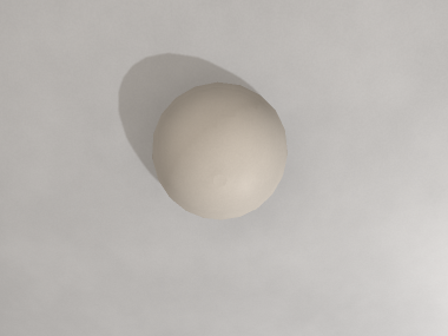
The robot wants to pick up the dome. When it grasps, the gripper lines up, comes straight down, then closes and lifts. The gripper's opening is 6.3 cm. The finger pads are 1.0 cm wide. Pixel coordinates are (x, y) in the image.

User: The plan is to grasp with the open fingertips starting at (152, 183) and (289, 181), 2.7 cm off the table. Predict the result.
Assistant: It slips out of the fingers as they lift.
